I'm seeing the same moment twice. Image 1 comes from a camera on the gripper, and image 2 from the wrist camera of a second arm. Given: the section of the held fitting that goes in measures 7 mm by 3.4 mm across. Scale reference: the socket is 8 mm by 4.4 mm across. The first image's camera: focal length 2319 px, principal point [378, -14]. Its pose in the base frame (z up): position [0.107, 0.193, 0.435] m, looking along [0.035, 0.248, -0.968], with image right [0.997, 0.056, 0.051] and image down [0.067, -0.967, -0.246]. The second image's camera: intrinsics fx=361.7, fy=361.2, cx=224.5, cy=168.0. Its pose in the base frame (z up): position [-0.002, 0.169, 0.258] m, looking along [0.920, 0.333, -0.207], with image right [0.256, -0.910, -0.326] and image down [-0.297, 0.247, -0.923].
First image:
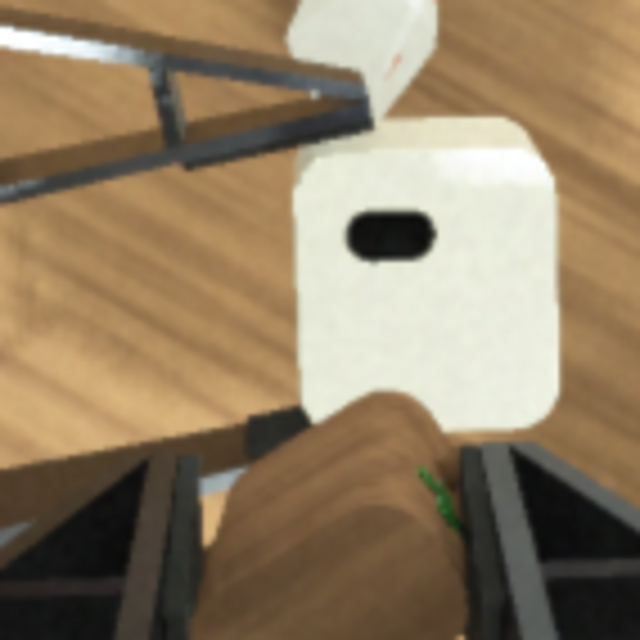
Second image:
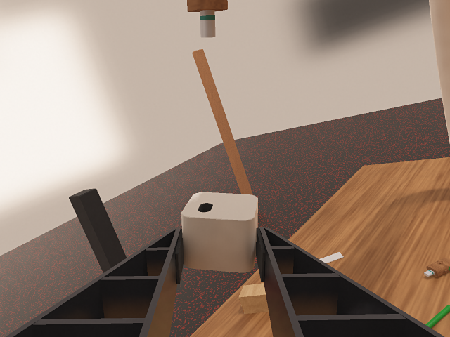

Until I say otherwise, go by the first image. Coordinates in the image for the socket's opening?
[390, 235]

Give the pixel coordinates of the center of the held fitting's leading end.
[348, 458]

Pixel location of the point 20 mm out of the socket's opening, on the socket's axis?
[398, 280]

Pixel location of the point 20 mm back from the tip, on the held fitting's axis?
[335, 555]

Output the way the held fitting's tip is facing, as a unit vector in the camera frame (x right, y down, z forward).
[0.02, -0.08, 1.00]

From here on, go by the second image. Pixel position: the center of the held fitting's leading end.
[208, 37]

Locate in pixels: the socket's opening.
[205, 207]

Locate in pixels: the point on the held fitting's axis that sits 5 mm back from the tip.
[207, 19]

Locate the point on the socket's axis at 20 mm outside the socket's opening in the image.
[204, 156]

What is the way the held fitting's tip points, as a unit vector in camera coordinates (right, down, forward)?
[0.02, 0.93, 0.35]

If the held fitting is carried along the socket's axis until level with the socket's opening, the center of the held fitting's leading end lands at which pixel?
[211, 213]

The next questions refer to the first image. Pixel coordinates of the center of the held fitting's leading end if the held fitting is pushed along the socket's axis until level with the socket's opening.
[337, 274]

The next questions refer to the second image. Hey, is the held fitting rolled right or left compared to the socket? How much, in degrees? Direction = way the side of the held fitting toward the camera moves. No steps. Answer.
31 degrees right

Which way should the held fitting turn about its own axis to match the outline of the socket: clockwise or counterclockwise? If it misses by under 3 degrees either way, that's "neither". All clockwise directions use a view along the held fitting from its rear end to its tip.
clockwise

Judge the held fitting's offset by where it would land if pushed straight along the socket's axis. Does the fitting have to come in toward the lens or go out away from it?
out

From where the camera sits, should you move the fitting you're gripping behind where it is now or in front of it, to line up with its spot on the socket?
Behind

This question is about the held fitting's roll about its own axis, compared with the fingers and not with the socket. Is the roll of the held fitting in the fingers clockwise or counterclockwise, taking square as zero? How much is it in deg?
31 degrees counterclockwise

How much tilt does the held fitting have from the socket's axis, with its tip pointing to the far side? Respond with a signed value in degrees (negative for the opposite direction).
3

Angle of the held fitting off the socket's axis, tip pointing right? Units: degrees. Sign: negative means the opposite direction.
1

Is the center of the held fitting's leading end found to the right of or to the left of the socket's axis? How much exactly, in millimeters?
2.3 mm right

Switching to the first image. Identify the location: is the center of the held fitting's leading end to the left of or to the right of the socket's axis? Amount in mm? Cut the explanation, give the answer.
4.9 mm left

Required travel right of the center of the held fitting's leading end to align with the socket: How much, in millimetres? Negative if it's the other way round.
4.9
